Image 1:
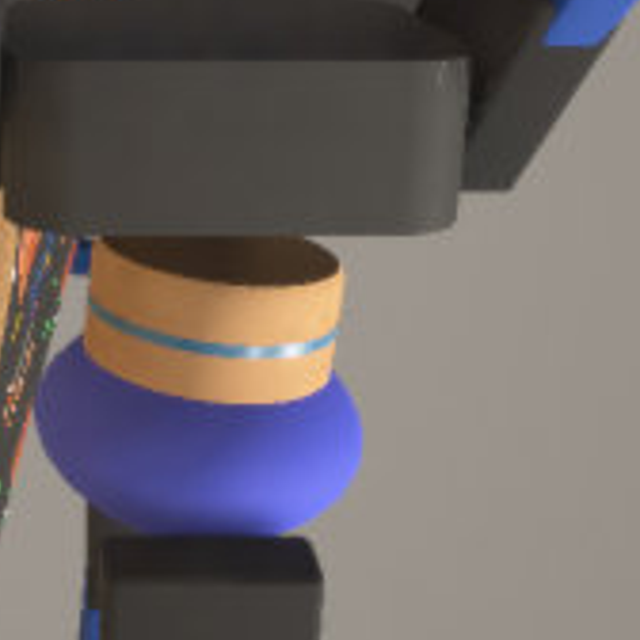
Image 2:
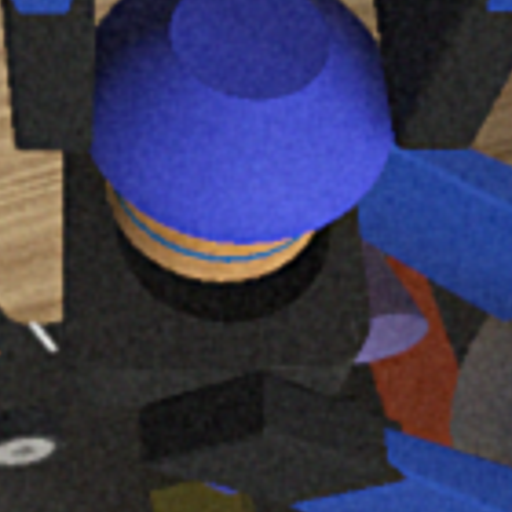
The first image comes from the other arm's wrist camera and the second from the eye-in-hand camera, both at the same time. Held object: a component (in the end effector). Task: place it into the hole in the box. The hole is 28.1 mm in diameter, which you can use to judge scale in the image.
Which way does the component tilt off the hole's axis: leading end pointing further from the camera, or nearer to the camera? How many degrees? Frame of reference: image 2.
Nearer, 5.8 deg
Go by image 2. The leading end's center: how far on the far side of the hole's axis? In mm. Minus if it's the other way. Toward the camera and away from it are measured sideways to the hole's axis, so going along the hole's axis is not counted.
0
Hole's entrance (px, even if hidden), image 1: (229, 180)
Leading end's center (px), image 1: (219, 247)
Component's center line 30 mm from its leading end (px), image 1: (185, 502)
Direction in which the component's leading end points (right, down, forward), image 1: [0.09, -0.96, -0.25]
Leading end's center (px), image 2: (212, 189)
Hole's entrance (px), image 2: (222, 221)
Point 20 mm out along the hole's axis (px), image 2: (239, 147)
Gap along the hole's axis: 8 mm
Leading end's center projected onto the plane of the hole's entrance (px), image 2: (207, 217)
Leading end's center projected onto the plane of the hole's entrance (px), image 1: (222, 175)
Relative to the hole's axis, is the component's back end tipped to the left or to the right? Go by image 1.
Left
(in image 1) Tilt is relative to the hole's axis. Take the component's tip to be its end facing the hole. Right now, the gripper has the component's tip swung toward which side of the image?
Right
